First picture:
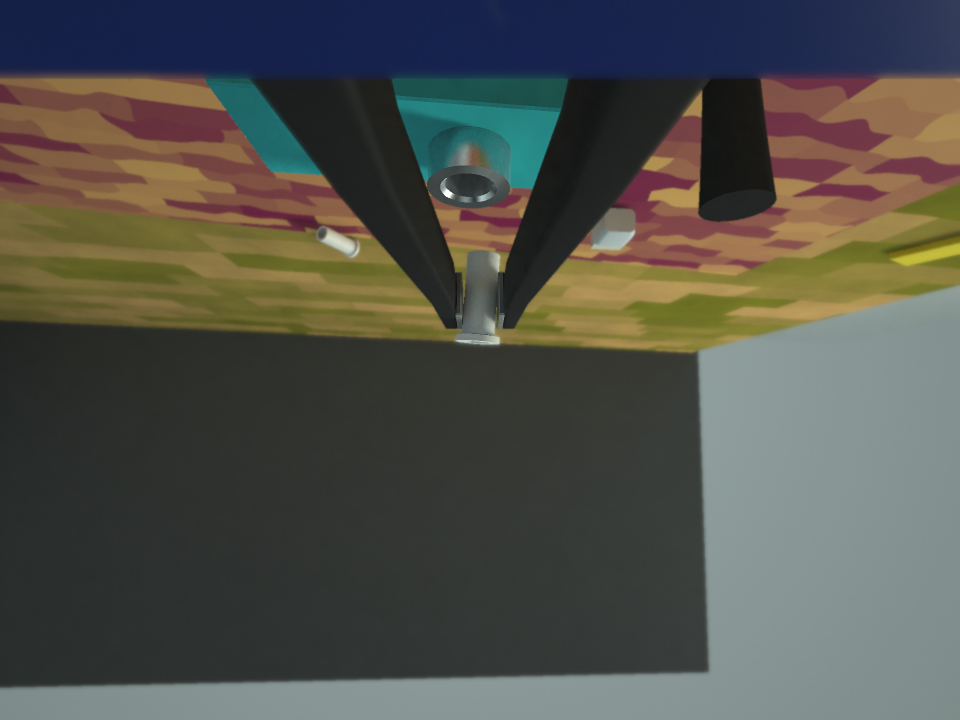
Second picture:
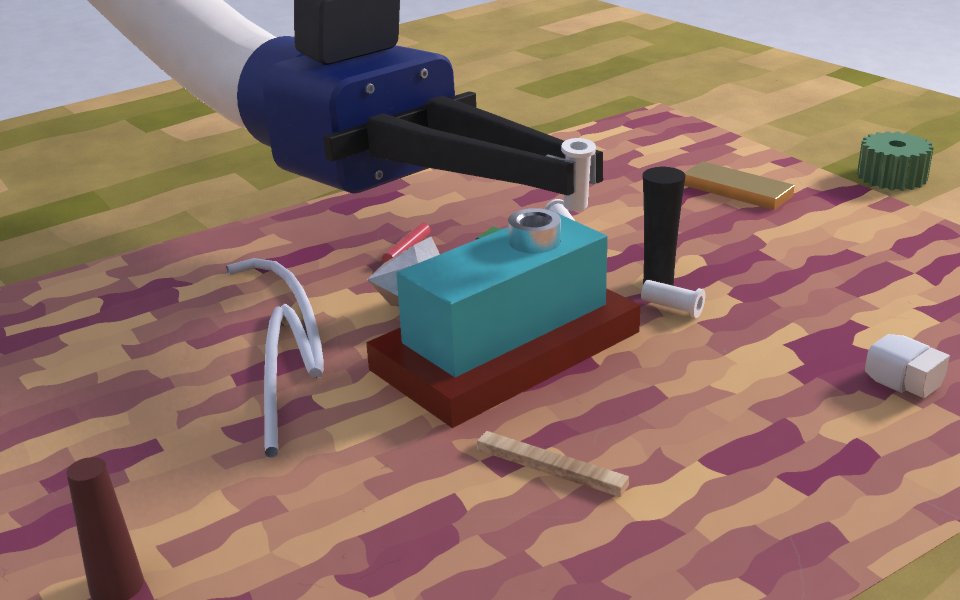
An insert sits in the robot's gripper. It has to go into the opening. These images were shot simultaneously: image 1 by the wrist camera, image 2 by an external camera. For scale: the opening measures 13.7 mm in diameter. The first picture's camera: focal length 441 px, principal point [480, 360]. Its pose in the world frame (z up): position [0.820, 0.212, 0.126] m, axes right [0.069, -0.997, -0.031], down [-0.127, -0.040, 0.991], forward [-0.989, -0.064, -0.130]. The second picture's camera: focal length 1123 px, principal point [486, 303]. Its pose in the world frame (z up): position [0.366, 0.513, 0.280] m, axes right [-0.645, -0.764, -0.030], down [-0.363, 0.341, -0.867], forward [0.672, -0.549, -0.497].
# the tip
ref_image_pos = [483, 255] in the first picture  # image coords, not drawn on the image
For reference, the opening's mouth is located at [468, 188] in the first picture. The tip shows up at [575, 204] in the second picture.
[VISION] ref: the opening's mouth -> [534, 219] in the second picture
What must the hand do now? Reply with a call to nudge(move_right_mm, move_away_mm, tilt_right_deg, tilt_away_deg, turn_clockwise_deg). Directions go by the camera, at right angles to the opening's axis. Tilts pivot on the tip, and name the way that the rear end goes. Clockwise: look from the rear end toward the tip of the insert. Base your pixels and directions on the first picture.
nudge(-5.3, -20.0, 2, -5, 0)
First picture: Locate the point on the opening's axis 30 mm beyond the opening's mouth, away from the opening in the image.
[464, 291]
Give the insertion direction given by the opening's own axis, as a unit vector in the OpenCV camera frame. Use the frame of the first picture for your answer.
[0.03, -0.99, 0.13]
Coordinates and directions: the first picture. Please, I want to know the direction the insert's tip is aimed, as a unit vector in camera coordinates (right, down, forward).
[0.07, -1.00, 0.04]
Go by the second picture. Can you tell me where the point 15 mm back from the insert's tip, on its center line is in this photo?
[577, 174]
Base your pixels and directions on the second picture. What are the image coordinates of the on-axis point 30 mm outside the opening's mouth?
[533, 156]
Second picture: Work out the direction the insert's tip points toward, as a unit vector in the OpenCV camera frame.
[0.00, 0.82, 0.58]
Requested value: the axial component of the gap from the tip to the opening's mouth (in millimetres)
12
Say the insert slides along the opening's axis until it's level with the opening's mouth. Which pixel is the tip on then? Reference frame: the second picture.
[575, 229]
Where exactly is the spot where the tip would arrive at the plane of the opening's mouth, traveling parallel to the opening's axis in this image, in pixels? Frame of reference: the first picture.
[484, 220]
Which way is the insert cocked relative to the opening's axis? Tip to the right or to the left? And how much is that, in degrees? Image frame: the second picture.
2 degrees left
